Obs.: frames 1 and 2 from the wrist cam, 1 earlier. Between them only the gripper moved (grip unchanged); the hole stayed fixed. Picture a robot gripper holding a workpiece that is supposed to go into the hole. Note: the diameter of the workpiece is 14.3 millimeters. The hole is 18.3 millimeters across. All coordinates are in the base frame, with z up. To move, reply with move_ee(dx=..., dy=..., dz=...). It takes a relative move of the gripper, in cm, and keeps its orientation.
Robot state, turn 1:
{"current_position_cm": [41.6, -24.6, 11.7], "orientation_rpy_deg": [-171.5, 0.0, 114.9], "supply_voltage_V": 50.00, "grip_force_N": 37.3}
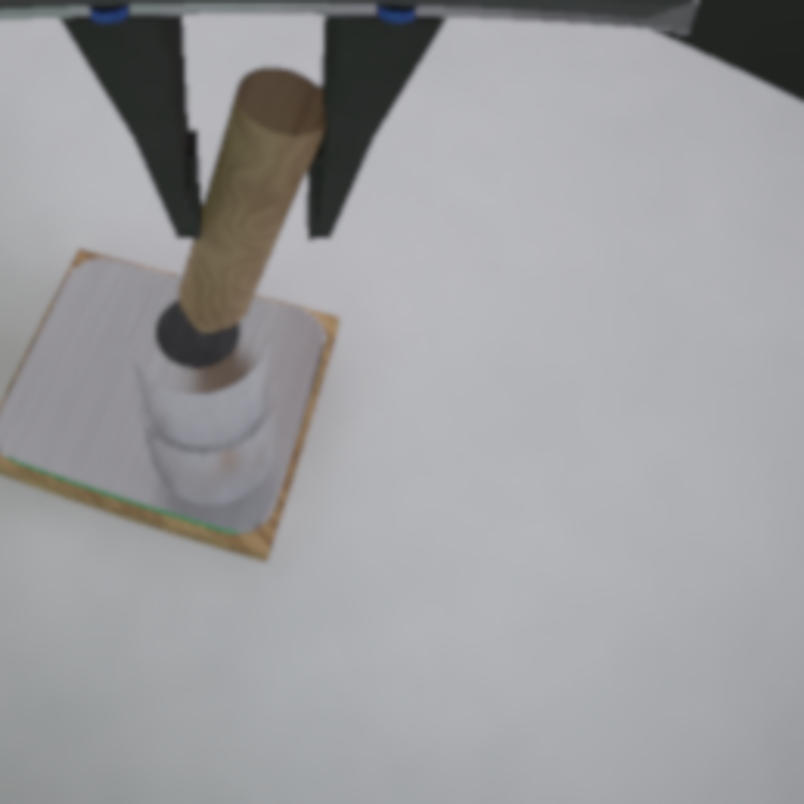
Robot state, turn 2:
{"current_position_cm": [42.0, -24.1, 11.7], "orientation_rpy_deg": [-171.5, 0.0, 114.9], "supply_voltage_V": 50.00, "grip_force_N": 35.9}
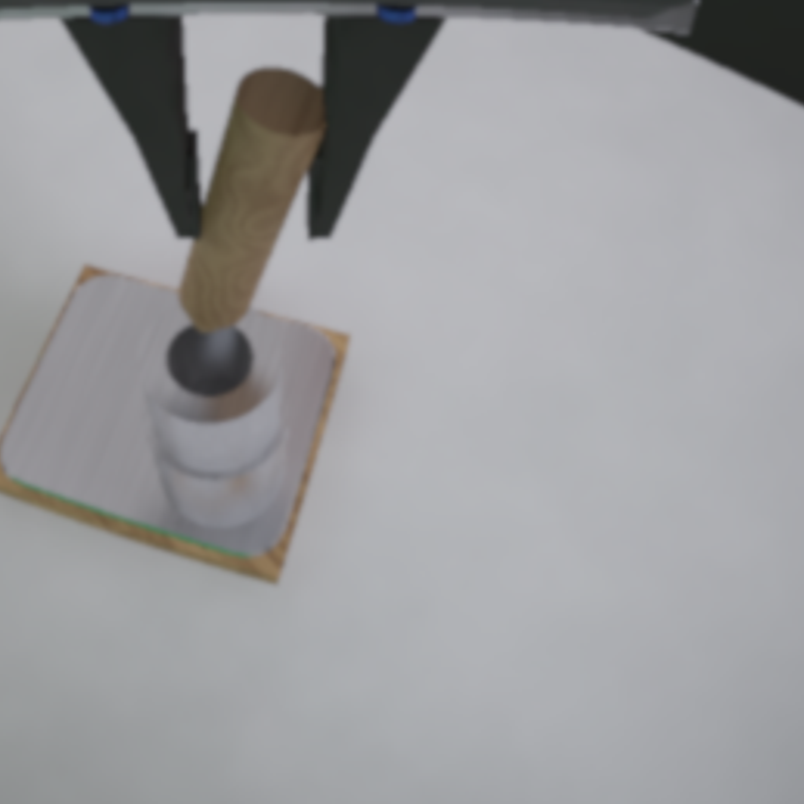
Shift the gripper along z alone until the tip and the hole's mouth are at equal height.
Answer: move_ee(dx=0.0, dy=0.0, dz=-0.7)
